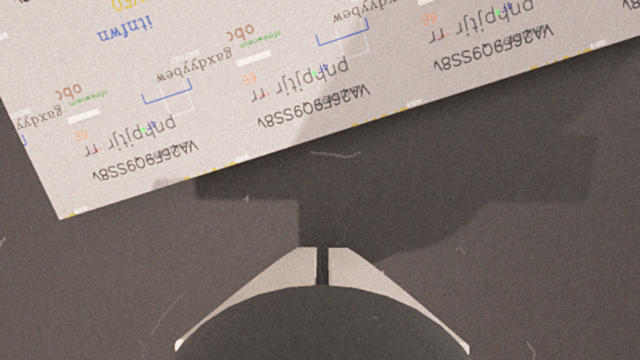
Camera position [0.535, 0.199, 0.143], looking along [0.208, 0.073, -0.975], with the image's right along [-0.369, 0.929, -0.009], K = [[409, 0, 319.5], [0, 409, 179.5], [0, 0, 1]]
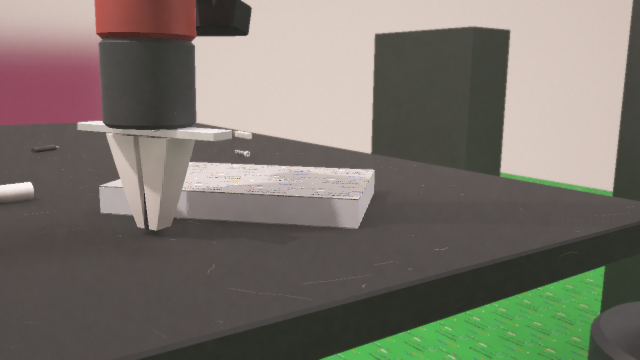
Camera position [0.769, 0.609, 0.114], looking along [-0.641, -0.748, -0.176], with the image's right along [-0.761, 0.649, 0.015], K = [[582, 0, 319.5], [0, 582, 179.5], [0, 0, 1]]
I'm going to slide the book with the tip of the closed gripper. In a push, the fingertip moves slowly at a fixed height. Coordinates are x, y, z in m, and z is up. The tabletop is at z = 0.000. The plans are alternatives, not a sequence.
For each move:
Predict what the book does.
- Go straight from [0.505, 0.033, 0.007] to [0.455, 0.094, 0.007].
It slides, and turns clockwise by about 20° (seen from above).
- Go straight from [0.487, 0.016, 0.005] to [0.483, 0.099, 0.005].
It slides, and turns counterclockwise by about 15° (seen from above).
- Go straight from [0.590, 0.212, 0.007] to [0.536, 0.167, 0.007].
It slides, and turns clockwise by about 15° (seen from above).
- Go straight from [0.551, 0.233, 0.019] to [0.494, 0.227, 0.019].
It slides, and turns counterclockwise by about 15° (seen from above).
